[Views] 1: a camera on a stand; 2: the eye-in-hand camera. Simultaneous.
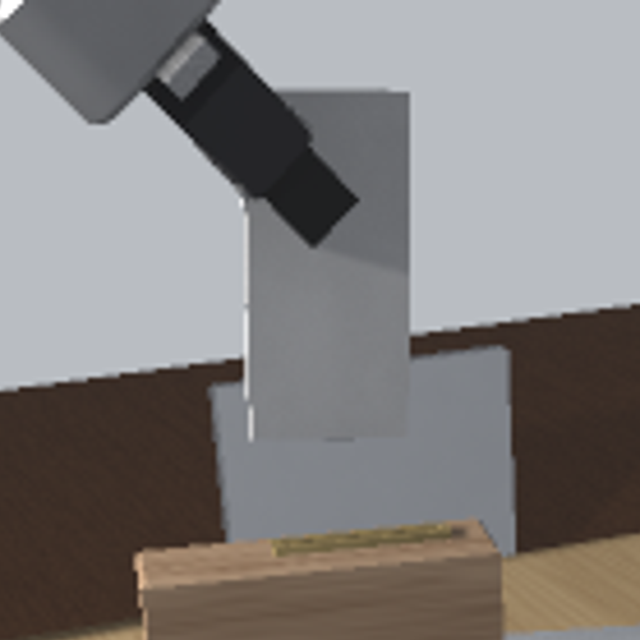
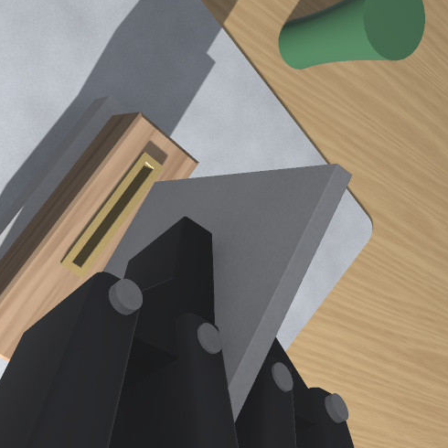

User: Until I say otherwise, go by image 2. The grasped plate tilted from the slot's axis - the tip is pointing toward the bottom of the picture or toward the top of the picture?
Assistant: down

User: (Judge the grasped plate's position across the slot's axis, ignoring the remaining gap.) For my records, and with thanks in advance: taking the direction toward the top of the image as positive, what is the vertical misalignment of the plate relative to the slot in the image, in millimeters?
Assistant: -5.2 mm

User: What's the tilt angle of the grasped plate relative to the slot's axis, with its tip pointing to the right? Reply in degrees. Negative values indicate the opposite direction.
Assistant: 1.1

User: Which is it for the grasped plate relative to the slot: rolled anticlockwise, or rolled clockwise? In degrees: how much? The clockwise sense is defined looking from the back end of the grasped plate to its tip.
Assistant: anticlockwise, 4.5°

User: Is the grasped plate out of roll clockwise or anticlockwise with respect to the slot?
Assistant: anticlockwise

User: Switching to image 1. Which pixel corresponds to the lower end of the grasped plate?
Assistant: (328, 438)

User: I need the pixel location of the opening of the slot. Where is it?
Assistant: (361, 535)

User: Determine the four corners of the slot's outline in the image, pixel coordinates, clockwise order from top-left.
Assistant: (281, 541), (437, 525), (439, 529), (283, 544)

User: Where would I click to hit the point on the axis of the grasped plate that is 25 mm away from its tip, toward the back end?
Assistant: (328, 345)

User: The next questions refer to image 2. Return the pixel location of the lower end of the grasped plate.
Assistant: (123, 244)

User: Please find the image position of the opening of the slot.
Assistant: (114, 214)

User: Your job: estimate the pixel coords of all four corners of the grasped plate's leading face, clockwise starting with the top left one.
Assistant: (154, 181), (163, 187), (91, 311), (81, 306)

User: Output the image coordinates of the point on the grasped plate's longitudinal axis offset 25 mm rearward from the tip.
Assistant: (147, 252)

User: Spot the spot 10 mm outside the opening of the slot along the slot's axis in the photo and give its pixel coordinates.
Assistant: (121, 218)

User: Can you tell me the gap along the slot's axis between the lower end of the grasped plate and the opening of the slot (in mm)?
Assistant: 28.4 mm

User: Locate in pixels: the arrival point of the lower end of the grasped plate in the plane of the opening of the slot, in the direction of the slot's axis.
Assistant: (102, 228)

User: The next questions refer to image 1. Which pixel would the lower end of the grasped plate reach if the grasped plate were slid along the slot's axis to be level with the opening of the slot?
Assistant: (337, 537)

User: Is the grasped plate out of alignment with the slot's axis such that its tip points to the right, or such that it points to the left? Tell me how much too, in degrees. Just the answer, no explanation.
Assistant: left, 4.2°

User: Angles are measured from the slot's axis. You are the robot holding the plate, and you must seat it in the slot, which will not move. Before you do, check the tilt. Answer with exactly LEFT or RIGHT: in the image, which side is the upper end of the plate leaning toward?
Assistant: RIGHT
